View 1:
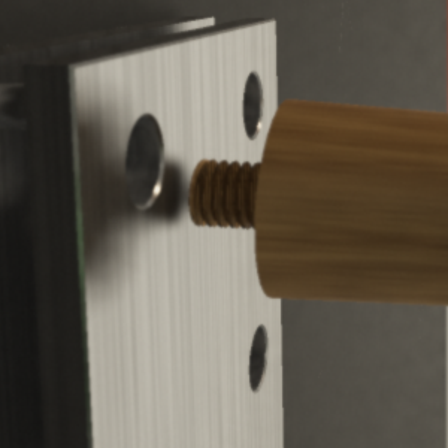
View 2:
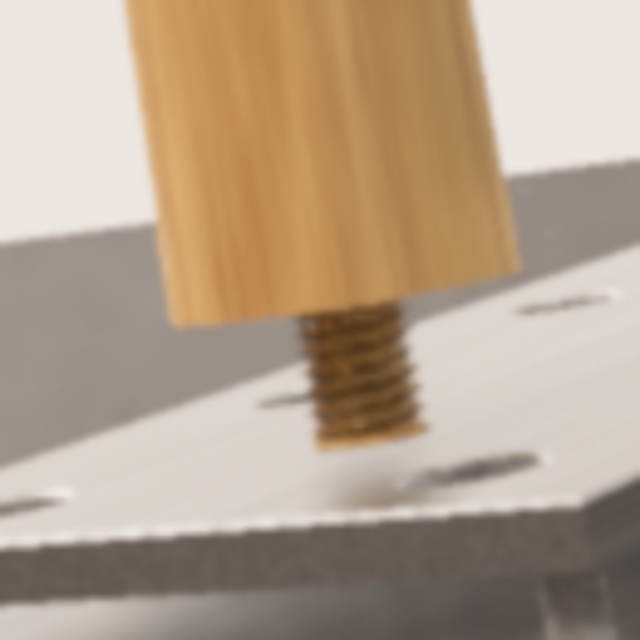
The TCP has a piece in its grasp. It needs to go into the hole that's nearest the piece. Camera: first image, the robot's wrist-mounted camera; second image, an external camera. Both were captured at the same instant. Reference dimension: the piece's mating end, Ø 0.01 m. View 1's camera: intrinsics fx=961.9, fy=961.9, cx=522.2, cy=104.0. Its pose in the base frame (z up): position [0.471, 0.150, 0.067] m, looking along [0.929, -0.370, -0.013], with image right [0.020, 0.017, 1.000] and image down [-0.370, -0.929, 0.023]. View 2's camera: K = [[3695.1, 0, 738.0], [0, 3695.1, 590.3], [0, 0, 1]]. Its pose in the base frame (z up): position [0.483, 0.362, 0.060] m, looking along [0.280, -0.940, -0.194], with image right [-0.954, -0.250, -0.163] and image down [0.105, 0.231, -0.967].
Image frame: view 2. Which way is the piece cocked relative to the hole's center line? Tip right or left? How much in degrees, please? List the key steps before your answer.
Tip at [371, 441]
30 mm back along its center line: [309, 69]
If it were straight, that would be at [302, 71]
The difference has a component of 6.6 px right
At about 12.67 px/mm, that's 6.6 / 12.67 = 0.5 mm
Its back end leans asin(0.5 / 30) = 1° that way, so its tip points left
=> left, 1 degree
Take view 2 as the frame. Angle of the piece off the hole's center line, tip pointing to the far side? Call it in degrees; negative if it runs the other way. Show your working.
If it were straight, the piece would be seen about 82° from end-on
It's seen about 84° from end-on
Its back end leans 84 - 82 = 2° to the far side, so its tip points to the near side
=> -2
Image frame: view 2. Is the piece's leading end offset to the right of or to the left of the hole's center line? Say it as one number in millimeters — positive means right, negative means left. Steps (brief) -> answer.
Tip at [371, 441], hole at [473, 470]
Gap along the axis ≈ 1.7 mm
Pushed straight in, it lands at [375, 461]
Its miss has a component of 94.6 px left
Scale that way ≈ 12.71 px/mm
Offset = 94.6 / 12.71 = 7.4 mm
=> -7.4
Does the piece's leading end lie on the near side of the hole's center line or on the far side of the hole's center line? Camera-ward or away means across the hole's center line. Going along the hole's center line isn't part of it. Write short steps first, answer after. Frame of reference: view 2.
View 2: tip at [371, 441], hole at [473, 470]
View 1: tip at [199, 192], hole at [145, 161]
Let g be the gap along the axis, d the offset away from view 2's camera, and s the offset to the right in view 2
s ≈ -7.4 mm
In view 2 it looks 3.8 mm out along the axis: 0.99 g + 0.15 d = 3.8
In view 1 it looks 4.2 mm across the axis (down is positive): 0.69 d + 0.73 s = 4.2
Solving: g = 1.7 mm, d = 13.9 mm
=> far side
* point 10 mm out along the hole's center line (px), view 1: [224, 163]
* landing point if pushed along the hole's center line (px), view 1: [187, 191]
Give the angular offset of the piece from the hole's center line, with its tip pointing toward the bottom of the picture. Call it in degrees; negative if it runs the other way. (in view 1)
-2
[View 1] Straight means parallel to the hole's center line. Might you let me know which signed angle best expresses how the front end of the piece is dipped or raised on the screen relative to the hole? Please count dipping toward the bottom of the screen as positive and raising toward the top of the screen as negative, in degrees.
-2°
